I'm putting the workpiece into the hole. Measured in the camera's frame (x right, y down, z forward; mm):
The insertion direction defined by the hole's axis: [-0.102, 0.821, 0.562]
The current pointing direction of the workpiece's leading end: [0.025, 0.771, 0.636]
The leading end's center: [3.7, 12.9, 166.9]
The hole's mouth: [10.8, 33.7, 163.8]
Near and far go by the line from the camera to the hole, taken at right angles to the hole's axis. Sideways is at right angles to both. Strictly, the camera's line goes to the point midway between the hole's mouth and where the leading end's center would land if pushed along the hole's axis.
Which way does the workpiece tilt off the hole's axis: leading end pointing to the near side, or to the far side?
far side
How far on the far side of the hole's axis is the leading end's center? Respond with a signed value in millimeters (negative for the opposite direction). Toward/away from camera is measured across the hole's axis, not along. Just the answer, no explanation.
12.8
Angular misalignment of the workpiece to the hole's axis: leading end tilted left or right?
right
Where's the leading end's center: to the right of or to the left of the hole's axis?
left
